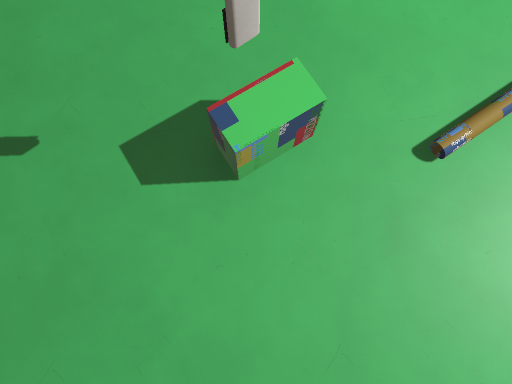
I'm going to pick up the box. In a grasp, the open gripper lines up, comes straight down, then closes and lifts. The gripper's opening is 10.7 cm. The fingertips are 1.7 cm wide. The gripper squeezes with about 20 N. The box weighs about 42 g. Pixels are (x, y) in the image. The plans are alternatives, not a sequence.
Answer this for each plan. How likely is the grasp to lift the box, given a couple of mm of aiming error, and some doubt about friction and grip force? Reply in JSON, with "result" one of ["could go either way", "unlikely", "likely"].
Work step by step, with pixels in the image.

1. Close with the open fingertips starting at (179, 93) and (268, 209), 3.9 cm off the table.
Way in: clear.
The fingers overlap it by 2.5 cm from their tips.
Width at the pads: 3.6 cm
Once gripped, the pads press on it head-on.
Weight: about 42 g
Center of mass: (265, 123), 3.5 cm horizontally from the middle of where it's gripped
The pads can hold that.
Answer: {"result": "likely"}

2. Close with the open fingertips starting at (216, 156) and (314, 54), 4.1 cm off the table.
Way in: clear.
The fingers overlap it by 2.3 cm from their tips.
Width at the pads: 7.6 cm
Once gripped, the pads press on it about 10° from head-on.
Weight: about 42 g
Center of mass: (265, 123), 0.9 cm horizontally from the middle of where it's gripped
The pads can hold that.
Answer: {"result": "likely"}

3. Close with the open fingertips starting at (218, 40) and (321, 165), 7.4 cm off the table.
Way in: clear.
Between the pads: nothing. They close 0.9 cm short of it.
Answer: {"result": "unlikely"}
